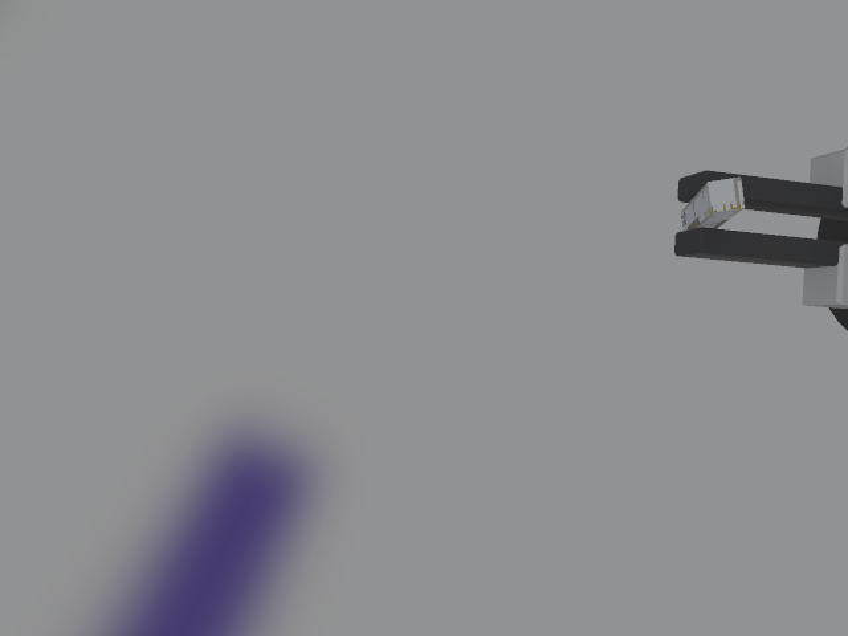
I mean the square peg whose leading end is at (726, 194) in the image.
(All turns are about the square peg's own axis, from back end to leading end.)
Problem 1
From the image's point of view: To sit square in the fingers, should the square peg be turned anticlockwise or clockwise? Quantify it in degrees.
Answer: Clockwise, 10°
